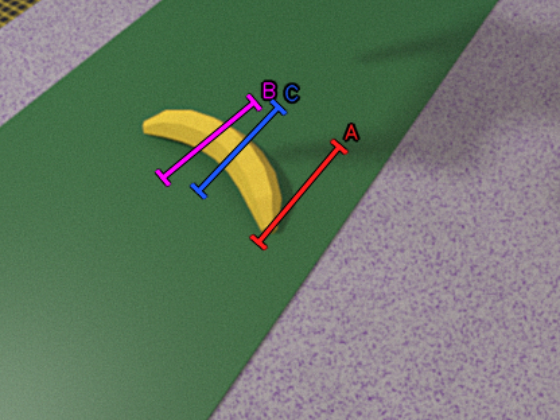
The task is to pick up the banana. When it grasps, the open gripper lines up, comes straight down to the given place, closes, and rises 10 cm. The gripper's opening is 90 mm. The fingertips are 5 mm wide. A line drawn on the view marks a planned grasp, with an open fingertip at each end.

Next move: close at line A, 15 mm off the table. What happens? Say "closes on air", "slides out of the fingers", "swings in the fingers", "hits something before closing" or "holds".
closes on air
